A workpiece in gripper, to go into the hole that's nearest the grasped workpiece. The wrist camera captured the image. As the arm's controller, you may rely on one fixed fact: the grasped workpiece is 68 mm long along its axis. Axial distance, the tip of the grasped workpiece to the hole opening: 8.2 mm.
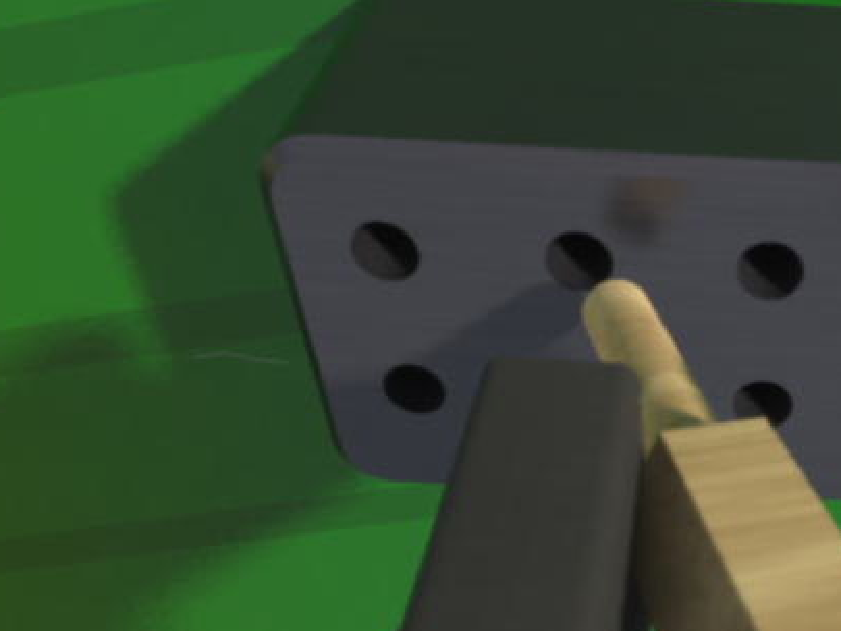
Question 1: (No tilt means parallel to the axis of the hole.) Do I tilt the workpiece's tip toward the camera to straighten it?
Yes.
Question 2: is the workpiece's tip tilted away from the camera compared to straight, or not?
yes
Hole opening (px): (578, 261)
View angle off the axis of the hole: 33 degrees
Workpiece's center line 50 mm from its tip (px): (763, 597)
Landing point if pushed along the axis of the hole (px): (623, 265)
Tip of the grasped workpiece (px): (615, 311)
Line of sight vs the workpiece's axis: 24 degrees
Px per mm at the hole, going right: 10.0
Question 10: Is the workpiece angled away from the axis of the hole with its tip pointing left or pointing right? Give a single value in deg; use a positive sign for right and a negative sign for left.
-14
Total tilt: 21 degrees
